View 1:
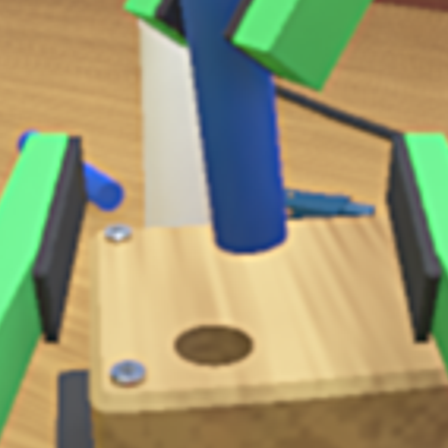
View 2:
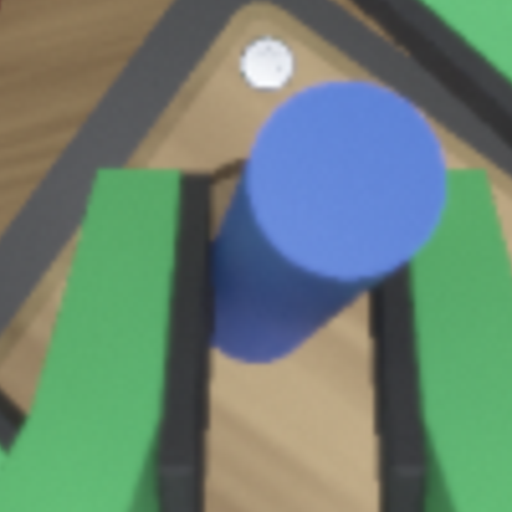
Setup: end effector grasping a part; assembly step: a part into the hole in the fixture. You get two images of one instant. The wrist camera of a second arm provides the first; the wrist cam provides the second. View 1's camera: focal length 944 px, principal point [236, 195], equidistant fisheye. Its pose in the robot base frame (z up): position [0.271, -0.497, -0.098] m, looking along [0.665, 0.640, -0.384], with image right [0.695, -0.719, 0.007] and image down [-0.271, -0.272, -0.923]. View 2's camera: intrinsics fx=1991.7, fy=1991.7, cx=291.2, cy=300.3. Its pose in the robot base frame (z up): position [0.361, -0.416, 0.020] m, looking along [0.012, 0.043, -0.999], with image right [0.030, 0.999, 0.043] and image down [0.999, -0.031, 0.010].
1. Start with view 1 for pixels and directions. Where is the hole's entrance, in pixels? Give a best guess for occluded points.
[213, 344]

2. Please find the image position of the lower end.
[250, 237]

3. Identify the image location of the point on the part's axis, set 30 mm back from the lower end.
[228, 40]

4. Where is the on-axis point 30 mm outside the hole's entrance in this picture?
[213, 155]

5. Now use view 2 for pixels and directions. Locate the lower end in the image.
[255, 301]

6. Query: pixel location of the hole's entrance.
[250, 221]

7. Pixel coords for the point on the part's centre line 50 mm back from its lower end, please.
[314, 222]

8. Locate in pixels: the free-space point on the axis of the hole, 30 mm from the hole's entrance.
[259, 210]

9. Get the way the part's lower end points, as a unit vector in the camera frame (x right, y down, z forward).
[-0.09, 0.10, 0.99]

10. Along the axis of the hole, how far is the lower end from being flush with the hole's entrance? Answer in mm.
15.2 mm

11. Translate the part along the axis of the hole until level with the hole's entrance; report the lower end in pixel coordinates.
[251, 299]

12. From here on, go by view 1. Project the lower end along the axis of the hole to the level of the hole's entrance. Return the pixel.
[249, 326]

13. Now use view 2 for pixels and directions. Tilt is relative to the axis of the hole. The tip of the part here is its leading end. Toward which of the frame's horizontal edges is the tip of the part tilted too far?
Toward the bottom edge

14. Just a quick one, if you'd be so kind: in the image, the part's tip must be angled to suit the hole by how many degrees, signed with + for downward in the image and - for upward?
-6°

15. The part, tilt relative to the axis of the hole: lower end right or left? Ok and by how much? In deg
Left, 3°

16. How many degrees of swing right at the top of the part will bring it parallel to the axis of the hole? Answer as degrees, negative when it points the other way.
-3

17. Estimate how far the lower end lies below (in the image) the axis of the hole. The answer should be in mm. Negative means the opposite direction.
+7.6
